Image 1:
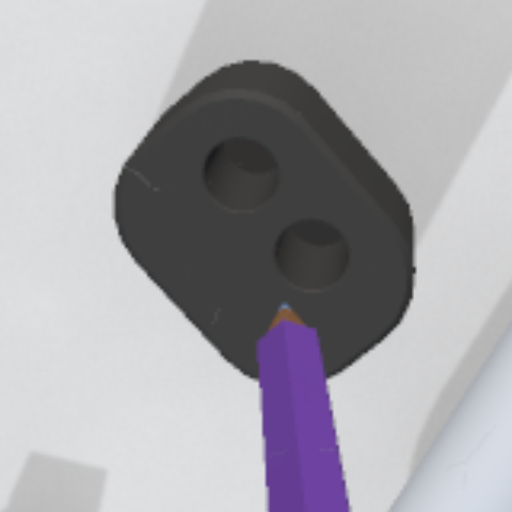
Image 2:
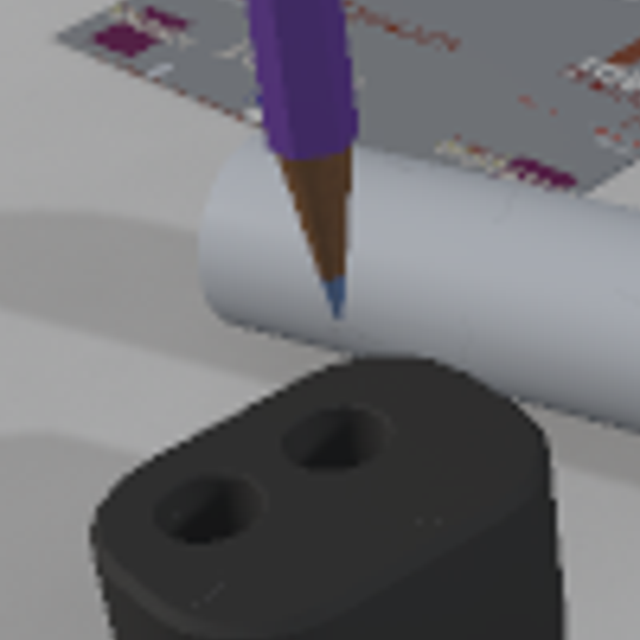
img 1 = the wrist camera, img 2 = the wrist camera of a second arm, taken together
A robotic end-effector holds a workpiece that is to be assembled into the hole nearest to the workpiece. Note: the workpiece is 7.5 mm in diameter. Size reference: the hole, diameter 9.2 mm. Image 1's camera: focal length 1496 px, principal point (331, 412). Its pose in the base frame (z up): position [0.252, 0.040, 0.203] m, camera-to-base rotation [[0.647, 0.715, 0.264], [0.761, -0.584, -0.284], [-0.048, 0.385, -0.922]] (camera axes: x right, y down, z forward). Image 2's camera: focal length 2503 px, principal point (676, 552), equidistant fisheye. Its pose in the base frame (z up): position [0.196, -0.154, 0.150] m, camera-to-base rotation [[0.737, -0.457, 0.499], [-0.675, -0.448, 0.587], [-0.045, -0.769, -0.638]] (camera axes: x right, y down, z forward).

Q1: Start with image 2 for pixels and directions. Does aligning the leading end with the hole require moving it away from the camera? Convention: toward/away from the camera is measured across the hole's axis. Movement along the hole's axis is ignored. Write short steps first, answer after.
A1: Image 2: leading end at (338, 316), hole at (336, 436)
Image 1: leading end at (284, 307), hole at (312, 255)
Let g be the gap along the axis, d the offset away from image 2's camera, and s the offset to the right in image 2
s ≈ 1.7 mm
In image 2 it looks 9.7 mm out along the axis: 0.81 g + 0.59 d = 9.7
In image 1 it looks -1.9 mm across the axis (right is positive): 0.93 d + 0.36 s = -1.9
Solving: g = 13.9 mm, d = -2.7 mm
=> Yes
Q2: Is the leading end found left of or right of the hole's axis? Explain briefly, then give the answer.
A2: Leading end at (338, 316), hole at (336, 436)
Gap along the axis ≈ 14.1 mm
Pushed straight in, it lands at (359, 452)
Its miss has a component of 20.0 px right
Scale that way ≈ 11.57 px/mm
Offset = 20.0 / 11.57 = 1.7 mm
=> Right
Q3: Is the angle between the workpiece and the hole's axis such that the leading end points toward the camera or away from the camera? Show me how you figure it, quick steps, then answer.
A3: If it were straight, the workpiece would be seen about 57° from end-on
It's seen about 63° from end-on
Its rear end leans 63 - 57 = 6° away from the camera, so its leading end points toward the camera
=> Toward
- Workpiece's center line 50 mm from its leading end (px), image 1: (306, 481)
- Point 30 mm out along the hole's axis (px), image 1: (295, 335)
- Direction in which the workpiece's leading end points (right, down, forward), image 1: [-0.07, -0.37, 0.93]
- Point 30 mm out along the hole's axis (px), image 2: (290, 137)
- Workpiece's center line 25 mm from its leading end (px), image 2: (299, 35)
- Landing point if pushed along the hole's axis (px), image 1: (293, 271)
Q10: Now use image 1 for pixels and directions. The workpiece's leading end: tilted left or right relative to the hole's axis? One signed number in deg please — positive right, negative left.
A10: -6
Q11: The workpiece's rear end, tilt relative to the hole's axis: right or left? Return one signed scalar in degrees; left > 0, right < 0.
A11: -6
